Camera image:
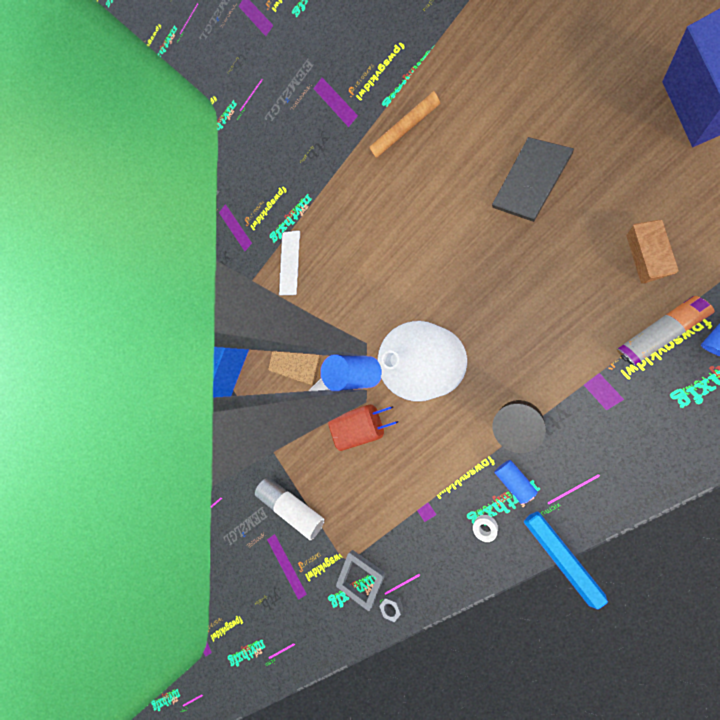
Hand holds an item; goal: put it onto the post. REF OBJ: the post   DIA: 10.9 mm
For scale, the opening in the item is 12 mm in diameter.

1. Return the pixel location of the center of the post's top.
(390, 359)
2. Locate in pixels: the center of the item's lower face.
(368, 371)
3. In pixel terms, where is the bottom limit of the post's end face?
(390, 369)
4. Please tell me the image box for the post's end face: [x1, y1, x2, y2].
[381, 350, 398, 369]
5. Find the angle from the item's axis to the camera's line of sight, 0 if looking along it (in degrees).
31.6 degrees
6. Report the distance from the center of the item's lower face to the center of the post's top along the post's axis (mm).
42.7 mm
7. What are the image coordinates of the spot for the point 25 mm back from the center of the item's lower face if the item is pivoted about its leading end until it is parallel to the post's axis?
(343, 372)
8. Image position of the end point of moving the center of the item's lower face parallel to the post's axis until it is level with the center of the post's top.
(399, 370)
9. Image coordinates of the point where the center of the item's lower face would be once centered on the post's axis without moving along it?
(358, 358)
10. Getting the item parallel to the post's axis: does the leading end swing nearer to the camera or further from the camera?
further
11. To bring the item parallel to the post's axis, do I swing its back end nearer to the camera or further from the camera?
nearer
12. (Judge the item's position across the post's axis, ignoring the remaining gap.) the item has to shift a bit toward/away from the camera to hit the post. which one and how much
away, 5.7 mm
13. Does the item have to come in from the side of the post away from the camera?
No
